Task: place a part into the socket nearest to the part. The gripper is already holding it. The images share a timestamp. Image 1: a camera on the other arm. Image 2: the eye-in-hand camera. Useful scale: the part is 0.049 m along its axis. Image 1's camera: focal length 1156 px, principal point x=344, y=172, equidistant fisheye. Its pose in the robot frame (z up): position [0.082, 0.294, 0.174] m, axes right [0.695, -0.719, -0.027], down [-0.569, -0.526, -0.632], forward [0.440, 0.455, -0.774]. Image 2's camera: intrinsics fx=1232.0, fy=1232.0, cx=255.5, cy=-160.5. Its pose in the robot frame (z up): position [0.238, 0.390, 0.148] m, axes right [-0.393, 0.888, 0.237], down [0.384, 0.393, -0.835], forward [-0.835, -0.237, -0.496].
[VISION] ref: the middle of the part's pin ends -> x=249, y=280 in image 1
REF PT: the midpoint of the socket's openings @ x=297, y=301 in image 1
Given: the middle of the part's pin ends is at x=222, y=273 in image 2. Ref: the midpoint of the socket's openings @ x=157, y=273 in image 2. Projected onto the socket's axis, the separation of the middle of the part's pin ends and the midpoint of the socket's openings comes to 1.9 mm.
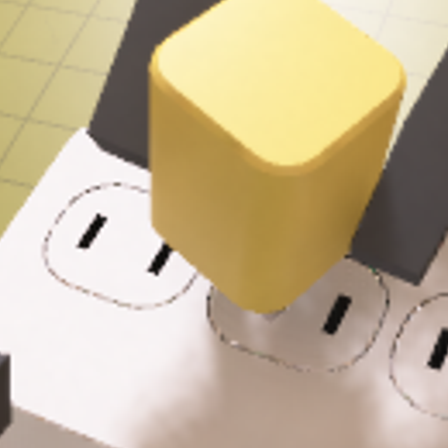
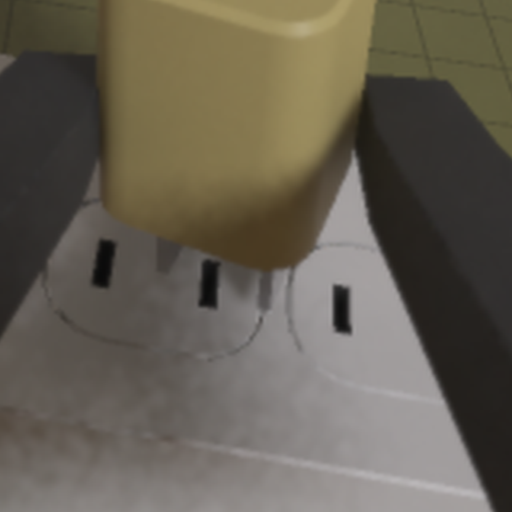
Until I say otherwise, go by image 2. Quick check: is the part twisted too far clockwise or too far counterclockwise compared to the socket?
clockwise
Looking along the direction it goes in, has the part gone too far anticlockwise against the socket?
No
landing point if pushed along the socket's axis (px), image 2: x=218, y=283
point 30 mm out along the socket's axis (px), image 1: x=282, y=172
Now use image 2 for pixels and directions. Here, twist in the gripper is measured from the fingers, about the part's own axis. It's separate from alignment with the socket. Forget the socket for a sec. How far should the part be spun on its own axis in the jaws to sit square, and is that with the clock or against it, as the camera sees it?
19 degrees against the clock
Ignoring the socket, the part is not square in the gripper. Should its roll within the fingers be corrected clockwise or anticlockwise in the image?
Anticlockwise
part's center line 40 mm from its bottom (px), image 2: x=241, y=4
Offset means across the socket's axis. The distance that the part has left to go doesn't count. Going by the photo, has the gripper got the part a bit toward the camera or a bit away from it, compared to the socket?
A bit away from the camera, 1.5 mm.
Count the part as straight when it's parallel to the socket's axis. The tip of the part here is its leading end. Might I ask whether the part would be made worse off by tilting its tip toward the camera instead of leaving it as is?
No
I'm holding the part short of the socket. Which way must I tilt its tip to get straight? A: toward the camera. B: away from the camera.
A
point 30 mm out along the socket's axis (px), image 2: x=213, y=85
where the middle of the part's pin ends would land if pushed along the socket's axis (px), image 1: x=250, y=287
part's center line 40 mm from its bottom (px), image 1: x=273, y=112
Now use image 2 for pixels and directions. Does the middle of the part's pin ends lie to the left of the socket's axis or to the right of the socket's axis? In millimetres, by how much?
right, 7.3 mm
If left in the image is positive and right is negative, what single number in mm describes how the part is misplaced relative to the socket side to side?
-7.3 mm
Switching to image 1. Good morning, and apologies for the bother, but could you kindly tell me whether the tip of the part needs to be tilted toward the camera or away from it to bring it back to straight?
Toward
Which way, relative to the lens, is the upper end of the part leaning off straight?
Toward the lens
